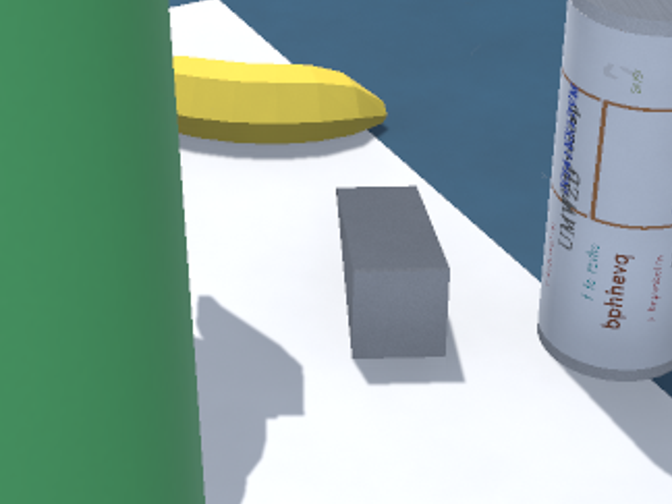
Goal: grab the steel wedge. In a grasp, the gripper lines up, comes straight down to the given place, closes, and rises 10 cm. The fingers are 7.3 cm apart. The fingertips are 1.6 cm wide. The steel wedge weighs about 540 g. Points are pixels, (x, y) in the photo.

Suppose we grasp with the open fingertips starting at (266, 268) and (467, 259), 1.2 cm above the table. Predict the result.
It's held firmly, and lifts cleanly.
